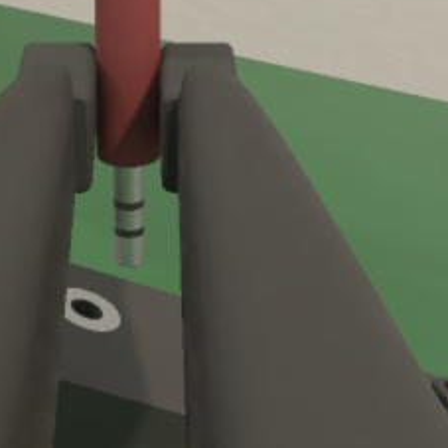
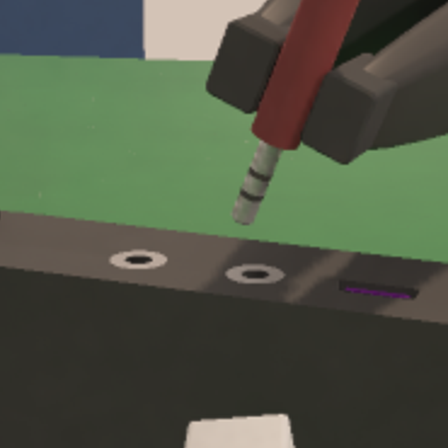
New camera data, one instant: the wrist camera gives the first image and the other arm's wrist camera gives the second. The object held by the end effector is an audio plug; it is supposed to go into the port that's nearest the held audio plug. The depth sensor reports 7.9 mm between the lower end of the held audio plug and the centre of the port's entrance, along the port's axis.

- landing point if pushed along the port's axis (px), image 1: x=105, y=317
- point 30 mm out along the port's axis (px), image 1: x=179, y=93
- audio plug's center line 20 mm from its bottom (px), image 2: x=290, y=99
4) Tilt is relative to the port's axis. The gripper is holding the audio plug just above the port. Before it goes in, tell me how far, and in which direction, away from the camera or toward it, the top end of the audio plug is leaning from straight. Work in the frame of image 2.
9 degrees, toward the camera
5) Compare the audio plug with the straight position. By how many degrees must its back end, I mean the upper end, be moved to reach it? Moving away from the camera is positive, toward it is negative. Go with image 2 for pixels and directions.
+9°
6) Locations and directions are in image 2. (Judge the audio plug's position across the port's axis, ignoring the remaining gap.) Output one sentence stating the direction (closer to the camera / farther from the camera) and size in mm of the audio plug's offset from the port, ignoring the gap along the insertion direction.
The audio plug is 1.2 mm farther from the camera.
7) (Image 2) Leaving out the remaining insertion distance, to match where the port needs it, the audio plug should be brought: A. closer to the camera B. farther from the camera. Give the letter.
A
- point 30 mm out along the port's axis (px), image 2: x=258, y=71
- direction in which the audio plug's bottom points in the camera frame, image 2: [-0.38, 0.81, 0.45]
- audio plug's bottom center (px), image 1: x=129, y=263
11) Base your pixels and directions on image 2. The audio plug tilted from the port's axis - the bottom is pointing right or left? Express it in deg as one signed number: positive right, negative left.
-19
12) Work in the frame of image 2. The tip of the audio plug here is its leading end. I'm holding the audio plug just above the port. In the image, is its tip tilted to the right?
No
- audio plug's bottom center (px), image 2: x=241, y=220
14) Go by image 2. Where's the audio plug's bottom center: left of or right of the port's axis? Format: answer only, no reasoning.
left
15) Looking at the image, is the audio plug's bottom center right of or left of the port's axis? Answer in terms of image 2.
left
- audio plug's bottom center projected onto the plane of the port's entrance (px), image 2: x=240, y=271
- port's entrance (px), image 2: x=255, y=274
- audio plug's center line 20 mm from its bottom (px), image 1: x=128, y=105
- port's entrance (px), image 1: x=86, y=309
